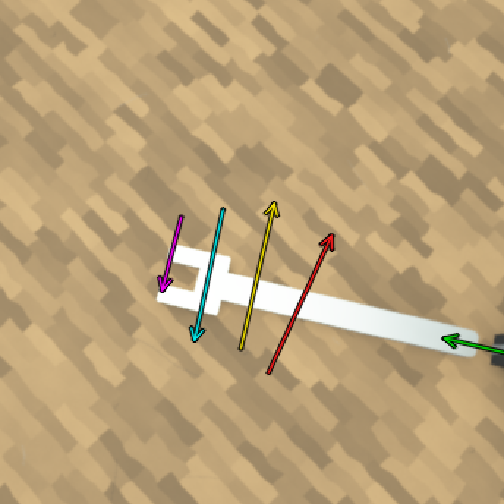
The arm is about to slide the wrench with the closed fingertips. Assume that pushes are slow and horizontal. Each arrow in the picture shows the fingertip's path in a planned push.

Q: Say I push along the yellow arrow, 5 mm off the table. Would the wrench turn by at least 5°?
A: Yes.
